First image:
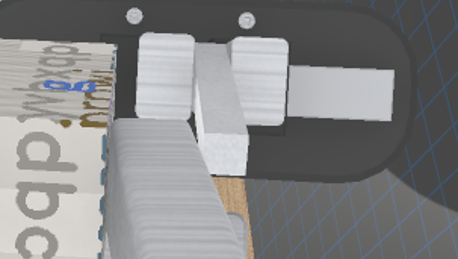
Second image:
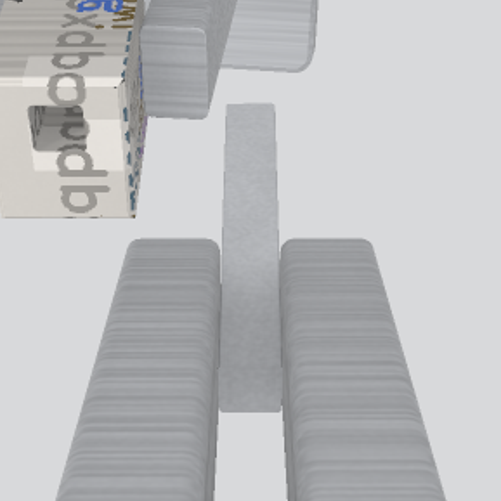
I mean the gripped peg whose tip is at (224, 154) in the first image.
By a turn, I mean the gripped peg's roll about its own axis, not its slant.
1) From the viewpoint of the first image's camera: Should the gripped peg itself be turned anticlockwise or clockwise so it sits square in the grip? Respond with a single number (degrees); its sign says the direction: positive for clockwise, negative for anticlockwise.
0
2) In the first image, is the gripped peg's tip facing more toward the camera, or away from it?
toward
